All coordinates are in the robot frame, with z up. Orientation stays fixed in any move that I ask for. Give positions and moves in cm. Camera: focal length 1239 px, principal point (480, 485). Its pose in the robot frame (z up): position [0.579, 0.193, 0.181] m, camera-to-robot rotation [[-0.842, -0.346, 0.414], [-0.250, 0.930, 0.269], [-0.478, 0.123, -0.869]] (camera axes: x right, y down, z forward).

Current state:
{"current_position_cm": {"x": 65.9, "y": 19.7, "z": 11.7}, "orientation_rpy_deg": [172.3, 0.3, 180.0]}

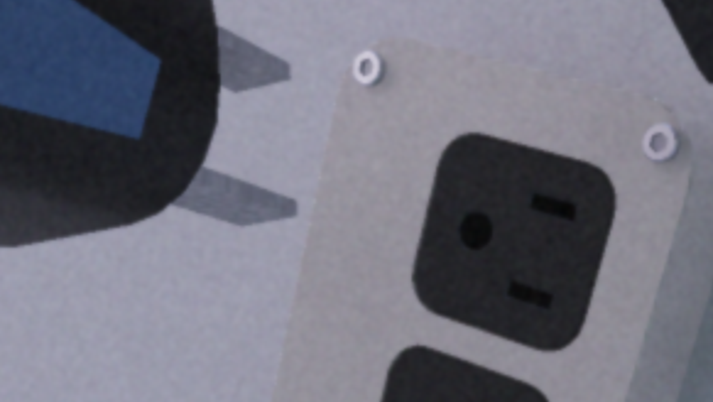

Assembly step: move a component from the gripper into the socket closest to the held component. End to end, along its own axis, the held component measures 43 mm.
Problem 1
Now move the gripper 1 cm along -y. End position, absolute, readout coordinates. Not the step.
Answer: {"x": 65.9, "y": 18.7, "z": 11.7}
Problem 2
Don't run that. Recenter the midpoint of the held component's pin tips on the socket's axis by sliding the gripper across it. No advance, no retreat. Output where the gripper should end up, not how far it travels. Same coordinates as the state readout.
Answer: {"x": 66.0, "y": 20.3, "z": 11.7}
